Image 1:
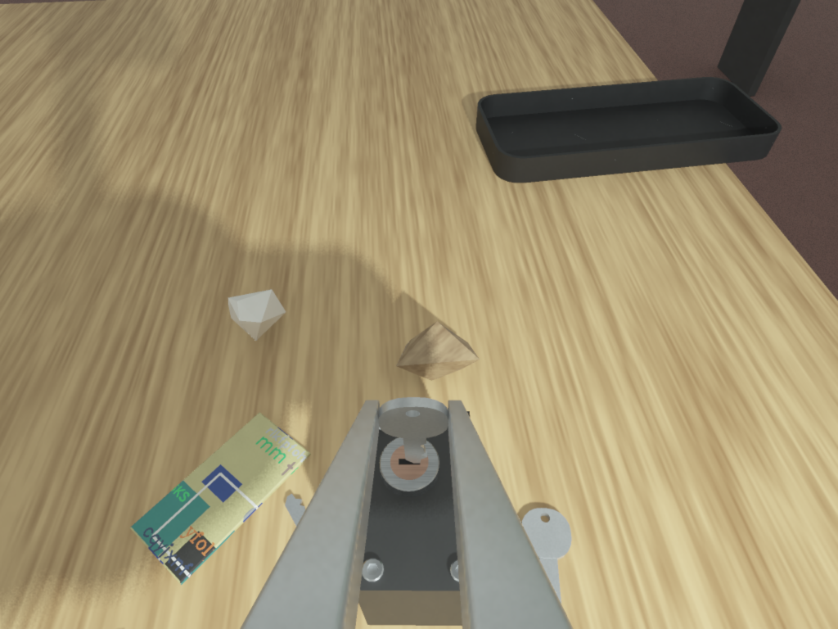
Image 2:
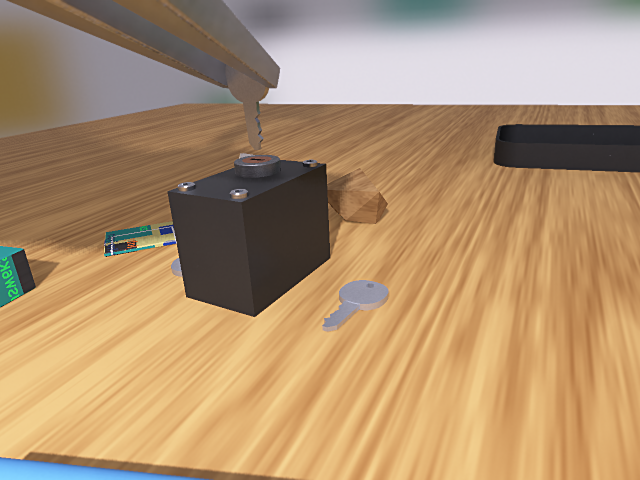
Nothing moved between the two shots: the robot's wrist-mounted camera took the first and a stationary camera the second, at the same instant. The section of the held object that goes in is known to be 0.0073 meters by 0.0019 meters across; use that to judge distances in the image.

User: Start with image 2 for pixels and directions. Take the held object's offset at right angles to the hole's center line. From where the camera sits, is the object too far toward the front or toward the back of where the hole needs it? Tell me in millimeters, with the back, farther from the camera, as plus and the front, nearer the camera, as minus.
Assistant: -3.2 mm
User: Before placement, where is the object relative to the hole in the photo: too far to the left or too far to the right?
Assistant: It's too far to the right.
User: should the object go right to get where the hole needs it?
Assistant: no
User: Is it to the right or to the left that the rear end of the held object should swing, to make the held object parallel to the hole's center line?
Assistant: Right
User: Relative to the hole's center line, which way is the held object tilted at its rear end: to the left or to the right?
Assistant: Left
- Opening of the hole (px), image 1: (409, 461)
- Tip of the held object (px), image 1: (416, 460)
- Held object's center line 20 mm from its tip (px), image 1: (414, 434)
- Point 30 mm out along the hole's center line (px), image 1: (406, 416)
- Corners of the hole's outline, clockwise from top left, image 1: (398, 458), (420, 458), (420, 464), (398, 464)
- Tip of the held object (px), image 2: (258, 149)
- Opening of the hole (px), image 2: (256, 159)
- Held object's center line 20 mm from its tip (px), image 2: (251, 102)
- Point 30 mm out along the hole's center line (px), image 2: (250, 90)
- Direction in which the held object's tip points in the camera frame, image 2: [0.09, 0.90, 0.42]
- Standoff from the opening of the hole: 5.1 mm
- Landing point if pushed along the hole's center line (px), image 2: (259, 161)
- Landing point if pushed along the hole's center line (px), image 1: (417, 467)
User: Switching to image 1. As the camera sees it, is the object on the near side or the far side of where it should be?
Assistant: the near side
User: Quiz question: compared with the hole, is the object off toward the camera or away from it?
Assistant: Toward it
